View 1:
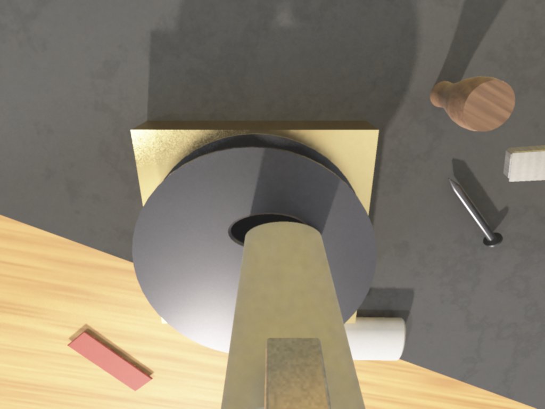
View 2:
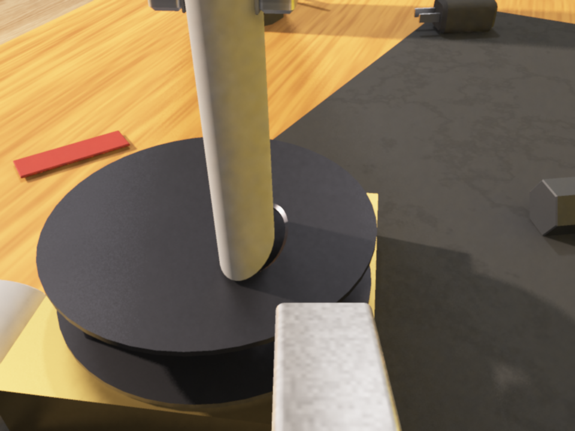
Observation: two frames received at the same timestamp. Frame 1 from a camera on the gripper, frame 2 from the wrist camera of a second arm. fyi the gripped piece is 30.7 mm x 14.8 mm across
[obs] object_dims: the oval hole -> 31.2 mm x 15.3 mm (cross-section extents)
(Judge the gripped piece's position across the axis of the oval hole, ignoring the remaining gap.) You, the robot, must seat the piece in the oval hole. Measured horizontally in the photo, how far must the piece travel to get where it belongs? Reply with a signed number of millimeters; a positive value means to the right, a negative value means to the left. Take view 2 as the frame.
+3.3 mm

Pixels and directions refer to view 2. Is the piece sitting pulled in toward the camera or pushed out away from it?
Pulled in toward the camera, 5.1 mm.
